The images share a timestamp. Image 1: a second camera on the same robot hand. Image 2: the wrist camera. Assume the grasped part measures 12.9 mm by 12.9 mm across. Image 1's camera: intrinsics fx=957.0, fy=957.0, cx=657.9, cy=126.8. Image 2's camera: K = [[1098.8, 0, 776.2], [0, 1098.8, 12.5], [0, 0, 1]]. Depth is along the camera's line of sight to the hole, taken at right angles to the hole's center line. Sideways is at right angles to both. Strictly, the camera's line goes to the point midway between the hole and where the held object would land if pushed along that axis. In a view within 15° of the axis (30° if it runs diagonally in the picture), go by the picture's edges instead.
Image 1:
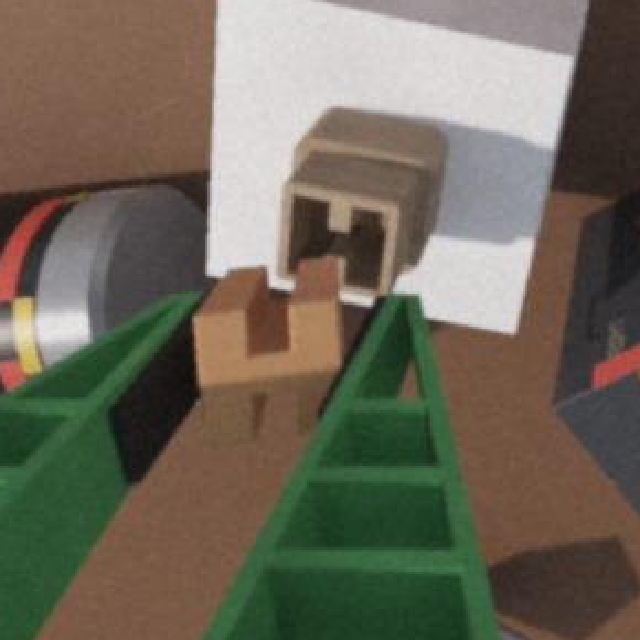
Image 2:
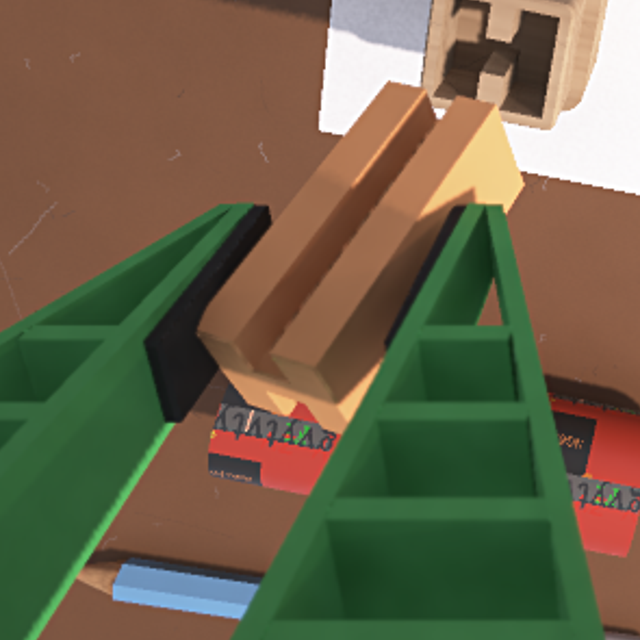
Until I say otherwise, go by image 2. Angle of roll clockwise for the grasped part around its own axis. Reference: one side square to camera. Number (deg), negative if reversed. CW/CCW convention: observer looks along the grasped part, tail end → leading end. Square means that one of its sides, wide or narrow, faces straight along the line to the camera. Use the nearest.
-36

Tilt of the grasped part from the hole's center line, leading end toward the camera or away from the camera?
toward

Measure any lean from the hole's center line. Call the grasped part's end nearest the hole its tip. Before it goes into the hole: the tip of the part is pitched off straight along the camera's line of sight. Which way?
Toward the lens

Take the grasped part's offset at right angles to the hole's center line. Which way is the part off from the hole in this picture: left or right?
right

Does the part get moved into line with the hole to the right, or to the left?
left

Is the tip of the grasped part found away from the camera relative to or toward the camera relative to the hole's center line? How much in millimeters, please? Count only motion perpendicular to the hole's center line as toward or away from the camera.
away, 0.9 mm

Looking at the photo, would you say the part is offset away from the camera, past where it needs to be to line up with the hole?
Yes

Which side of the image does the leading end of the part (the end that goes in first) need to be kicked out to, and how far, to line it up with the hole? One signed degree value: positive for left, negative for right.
4°

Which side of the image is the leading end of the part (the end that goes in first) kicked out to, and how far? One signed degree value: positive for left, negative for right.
-4°

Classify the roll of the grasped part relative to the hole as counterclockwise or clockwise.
counterclockwise

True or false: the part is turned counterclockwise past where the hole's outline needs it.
True

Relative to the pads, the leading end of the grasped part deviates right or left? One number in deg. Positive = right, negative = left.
19
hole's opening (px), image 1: (336, 244)
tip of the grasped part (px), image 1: (288, 312)
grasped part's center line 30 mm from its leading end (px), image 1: (273, 371)
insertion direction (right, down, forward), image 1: [0.01, -0.42, 0.91]
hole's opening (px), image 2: (495, 57)
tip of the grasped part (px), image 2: (458, 132)
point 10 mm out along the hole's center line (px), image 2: (474, 90)
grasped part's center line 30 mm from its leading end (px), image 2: (284, 379)
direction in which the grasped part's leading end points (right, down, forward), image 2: [0.32, -0.66, 0.68]
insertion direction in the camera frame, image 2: [-0.01, -0.33, 0.94]
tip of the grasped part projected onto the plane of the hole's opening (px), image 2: (498, 66)
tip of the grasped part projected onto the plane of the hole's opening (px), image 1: (334, 236)

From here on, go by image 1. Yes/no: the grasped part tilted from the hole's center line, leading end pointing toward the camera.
no

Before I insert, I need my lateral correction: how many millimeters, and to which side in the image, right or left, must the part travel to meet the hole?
0.9 mm, right
